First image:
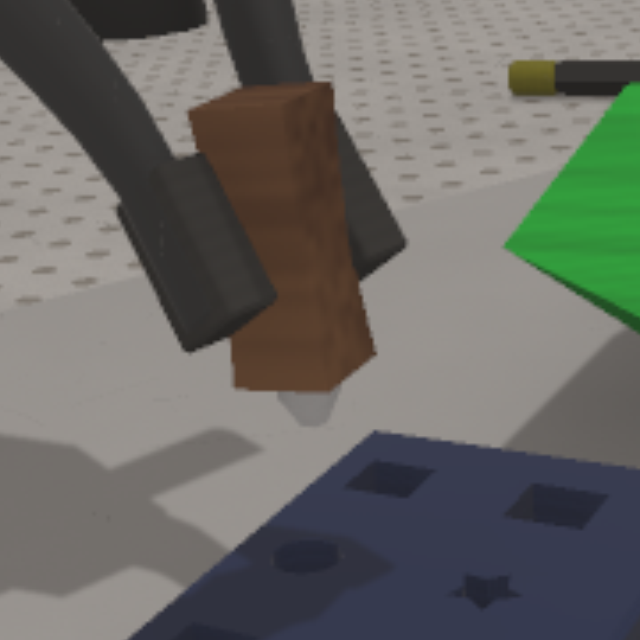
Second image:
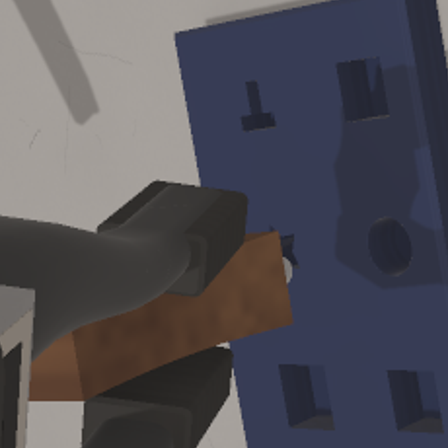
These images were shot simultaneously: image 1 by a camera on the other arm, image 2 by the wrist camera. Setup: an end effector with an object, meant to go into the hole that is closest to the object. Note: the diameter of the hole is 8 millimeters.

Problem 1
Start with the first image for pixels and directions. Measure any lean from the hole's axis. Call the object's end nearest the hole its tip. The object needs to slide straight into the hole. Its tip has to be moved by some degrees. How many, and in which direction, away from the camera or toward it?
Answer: 2 degrees, away from the camera.
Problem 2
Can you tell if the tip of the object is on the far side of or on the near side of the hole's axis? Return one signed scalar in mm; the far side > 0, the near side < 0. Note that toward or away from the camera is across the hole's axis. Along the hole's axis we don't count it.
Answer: -2.2
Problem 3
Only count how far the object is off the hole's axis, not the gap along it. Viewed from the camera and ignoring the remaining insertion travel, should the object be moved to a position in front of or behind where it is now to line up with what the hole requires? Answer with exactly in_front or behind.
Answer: behind
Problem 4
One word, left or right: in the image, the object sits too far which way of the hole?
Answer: right
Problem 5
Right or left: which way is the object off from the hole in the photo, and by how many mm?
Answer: Right, 2.0 mm
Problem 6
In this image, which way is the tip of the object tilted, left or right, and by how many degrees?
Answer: Right, 5 degrees
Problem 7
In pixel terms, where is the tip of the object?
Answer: x=314, y=421
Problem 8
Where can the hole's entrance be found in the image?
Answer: x=306, y=555
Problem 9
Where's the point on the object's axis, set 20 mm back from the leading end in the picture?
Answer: x=284, y=244
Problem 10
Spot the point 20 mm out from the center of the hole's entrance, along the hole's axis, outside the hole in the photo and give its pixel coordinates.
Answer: x=293, y=384
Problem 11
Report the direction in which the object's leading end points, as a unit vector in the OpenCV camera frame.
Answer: [0.16, 0.98, 0.11]
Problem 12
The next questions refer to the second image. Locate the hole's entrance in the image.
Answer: x=388, y=246
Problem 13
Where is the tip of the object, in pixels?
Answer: x=282, y=269
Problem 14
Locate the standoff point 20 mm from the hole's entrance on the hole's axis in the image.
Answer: x=277, y=282
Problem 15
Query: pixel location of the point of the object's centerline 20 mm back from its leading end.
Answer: x=160, y=307
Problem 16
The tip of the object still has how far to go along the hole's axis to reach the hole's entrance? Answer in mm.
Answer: 16.4 mm
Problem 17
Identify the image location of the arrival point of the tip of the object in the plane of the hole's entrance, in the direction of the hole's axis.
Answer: x=372, y=241
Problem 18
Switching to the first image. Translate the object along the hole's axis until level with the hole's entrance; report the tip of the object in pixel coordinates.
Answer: x=324, y=563
